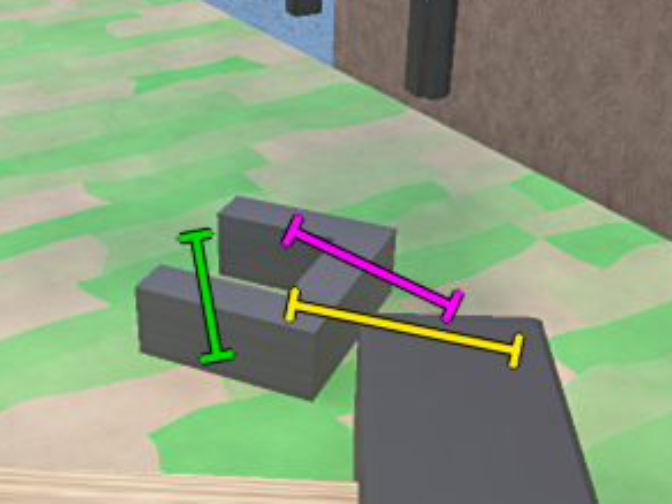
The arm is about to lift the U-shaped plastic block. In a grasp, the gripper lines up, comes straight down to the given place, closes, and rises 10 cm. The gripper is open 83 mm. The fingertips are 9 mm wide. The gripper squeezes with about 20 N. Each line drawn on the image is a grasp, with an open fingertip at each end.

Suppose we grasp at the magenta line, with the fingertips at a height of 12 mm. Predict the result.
It slips out as the fingers close.
